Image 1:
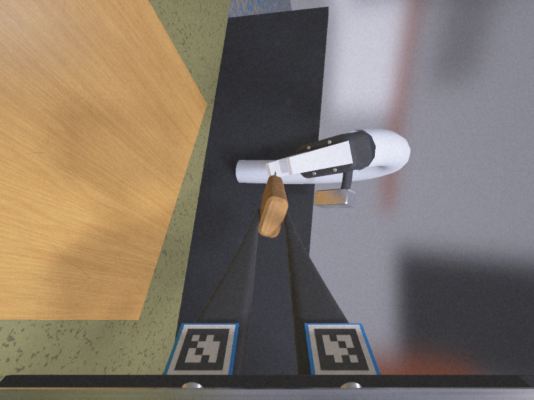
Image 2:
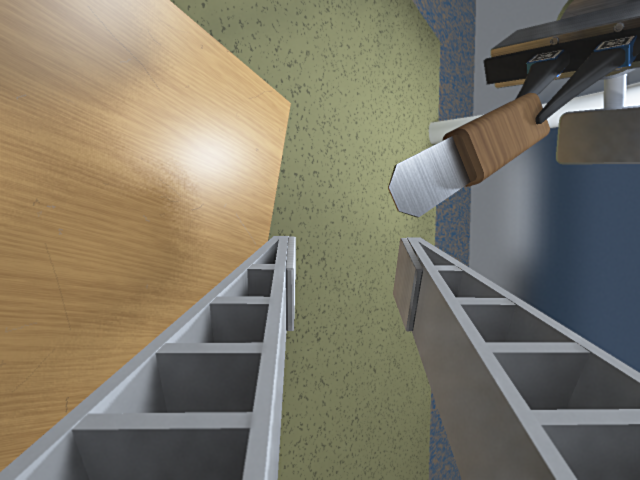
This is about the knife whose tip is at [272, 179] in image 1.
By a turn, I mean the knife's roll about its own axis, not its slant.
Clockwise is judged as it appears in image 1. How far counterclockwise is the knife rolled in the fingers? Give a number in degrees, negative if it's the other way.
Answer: -18
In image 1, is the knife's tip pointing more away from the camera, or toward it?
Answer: Away
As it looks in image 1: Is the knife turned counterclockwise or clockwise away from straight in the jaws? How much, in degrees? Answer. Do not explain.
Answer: Clockwise, 18 degrees
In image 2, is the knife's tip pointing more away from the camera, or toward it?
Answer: Toward
